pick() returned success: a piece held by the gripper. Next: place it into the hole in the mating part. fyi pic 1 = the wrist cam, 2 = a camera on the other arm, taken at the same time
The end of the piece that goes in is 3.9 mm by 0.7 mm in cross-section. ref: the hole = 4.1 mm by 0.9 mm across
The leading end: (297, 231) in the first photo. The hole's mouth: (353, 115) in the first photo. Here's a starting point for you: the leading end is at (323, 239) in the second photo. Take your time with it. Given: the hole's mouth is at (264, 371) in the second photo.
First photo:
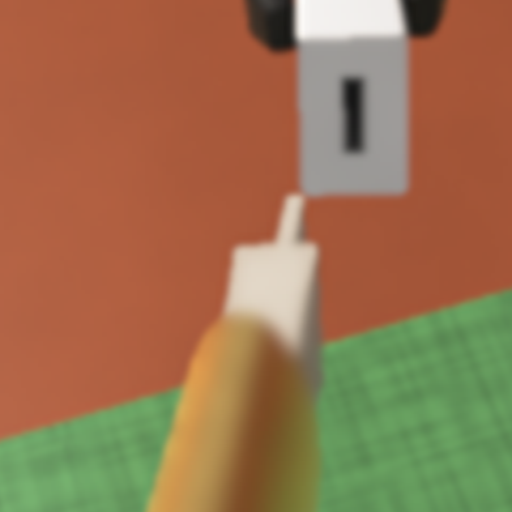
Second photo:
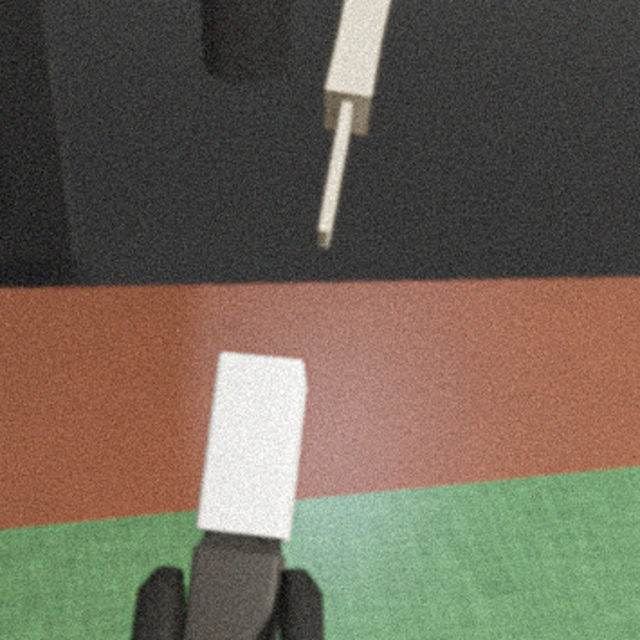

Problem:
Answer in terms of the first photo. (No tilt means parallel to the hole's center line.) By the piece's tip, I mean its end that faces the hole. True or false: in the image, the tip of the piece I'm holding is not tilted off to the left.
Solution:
True
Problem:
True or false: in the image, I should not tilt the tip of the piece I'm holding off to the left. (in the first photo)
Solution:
False
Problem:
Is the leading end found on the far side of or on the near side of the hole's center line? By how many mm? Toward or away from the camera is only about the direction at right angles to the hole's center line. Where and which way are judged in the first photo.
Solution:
far side, 2.6 mm
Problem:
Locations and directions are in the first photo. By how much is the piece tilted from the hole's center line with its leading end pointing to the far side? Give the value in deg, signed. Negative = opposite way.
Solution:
0
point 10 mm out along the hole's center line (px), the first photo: (358, 169)
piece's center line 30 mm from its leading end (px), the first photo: (242, 497)
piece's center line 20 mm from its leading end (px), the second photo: (363, 21)
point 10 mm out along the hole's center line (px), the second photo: (279, 247)
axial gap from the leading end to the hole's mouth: 12.0 mm
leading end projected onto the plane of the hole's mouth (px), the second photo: (307, 382)
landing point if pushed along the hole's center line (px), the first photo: (297, 162)
